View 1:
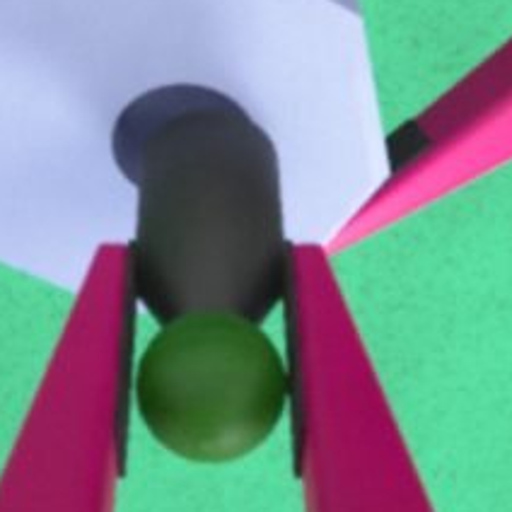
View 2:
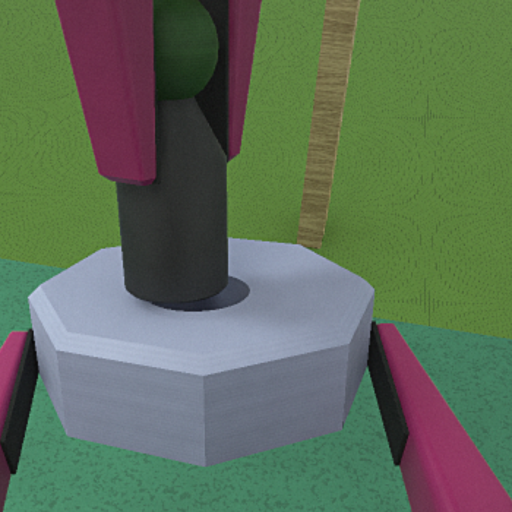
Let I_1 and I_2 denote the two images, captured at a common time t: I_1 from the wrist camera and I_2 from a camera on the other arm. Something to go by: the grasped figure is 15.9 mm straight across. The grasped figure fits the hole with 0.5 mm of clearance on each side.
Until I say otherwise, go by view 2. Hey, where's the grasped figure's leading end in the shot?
(176, 285)
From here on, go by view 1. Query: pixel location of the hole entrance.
(184, 145)
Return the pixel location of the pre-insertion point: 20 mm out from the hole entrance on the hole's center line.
(180, 264)
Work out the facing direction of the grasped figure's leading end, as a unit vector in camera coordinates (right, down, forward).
[0.01, -0.71, 0.71]
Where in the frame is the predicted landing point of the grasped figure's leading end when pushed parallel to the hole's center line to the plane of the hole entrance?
(209, 156)
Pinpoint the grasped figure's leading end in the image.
(209, 163)
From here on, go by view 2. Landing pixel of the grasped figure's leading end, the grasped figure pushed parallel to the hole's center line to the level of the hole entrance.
(177, 294)
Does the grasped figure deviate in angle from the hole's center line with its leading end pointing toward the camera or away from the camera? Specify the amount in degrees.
0 degrees
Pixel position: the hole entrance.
(196, 290)
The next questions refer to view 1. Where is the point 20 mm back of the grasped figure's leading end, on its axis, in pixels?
(210, 286)
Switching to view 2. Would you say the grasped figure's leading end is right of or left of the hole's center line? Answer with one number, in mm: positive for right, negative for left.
-3.0
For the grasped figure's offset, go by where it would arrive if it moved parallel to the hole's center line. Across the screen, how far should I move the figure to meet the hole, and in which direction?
3.0 mm to the right
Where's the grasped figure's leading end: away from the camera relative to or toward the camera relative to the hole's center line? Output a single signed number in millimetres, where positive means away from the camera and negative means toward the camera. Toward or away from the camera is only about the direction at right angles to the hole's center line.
-1.3
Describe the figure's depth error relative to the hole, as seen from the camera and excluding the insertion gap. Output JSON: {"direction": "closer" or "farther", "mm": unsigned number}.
{"direction": "closer", "mm": 1.3}
